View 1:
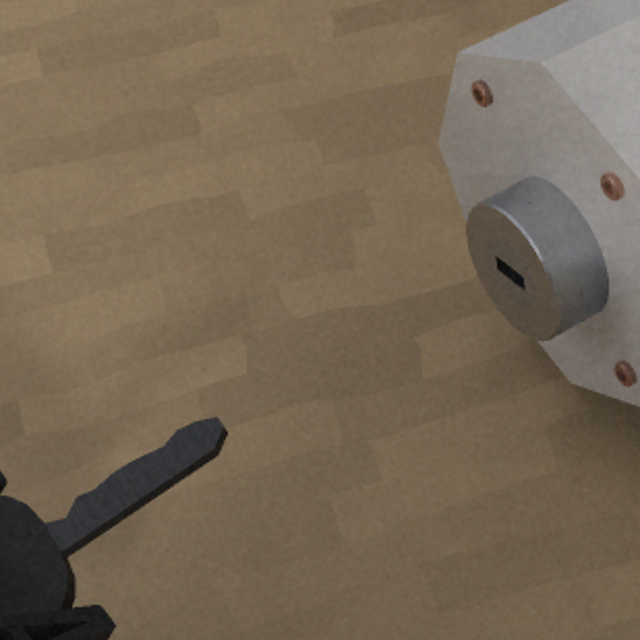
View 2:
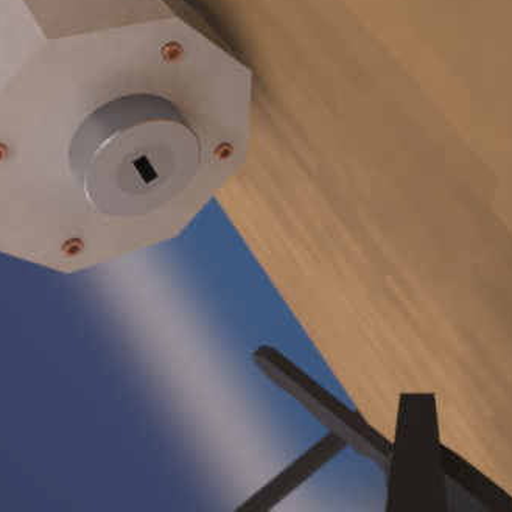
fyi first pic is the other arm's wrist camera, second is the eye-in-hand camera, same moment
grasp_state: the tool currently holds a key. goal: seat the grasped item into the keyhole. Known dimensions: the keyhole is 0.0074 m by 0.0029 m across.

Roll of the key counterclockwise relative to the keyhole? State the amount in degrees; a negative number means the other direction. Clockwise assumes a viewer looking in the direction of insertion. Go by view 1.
-12
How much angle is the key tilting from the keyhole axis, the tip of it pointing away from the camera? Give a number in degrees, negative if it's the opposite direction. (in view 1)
-16
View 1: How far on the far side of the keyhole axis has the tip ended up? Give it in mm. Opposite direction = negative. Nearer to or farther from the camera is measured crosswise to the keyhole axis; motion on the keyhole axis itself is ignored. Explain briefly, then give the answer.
View 1: tip at x=222, y=424, keyhole at x=510, y=273
View 2: tip at x=257, y=352, keyhole at x=145, y=169
Let g be the gap along the axis, d the offset away from view 1's camera, and s the offset downward in view 1
s ≈ -0.5 mm
In view 1 it looks 47.6 mm out along the axis: 0.91 g + 0.42 d = 47.6
In view 2 it looks -0.7 mm across the axis (right is positive): 0.7 d + 0.72 s = -0.7
Solving: g = 52.5 mm, d = -0.5 mm
Final answer: -0.5
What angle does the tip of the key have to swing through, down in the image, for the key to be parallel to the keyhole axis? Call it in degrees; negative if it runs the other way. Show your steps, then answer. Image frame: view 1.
Tip at x=222, y=424
30 mm back along its center line: x=44, y=544
If it were straight, that would be at x=35, y=525
The difference has a component of 21.4 px down in the image
At about 7.05 px/mm, that's 21.4 / 7.05 = 3.0 mm
Its tail end leans asin(3.0 / 30) = 6° that way, so its tip points up in the image
Final answer: 6
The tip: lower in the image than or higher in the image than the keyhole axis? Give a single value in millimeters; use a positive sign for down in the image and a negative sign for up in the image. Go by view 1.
-0.5
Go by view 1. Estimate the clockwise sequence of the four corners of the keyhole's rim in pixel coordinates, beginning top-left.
x=496, y=255, x=524, y=277, x=525, y=291, x=497, y=269
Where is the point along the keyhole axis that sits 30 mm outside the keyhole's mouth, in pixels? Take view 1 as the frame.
x=352, y=358
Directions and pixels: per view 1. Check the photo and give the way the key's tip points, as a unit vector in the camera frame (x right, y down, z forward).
[0.80, -0.56, 0.22]
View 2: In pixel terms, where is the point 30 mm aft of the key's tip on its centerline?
x=399, y=469
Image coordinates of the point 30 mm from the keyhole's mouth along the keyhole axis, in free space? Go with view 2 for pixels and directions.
x=205, y=262
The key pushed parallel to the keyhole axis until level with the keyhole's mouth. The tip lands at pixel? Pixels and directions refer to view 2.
x=142, y=171
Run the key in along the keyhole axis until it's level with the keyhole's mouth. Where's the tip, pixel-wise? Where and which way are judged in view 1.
x=510, y=270
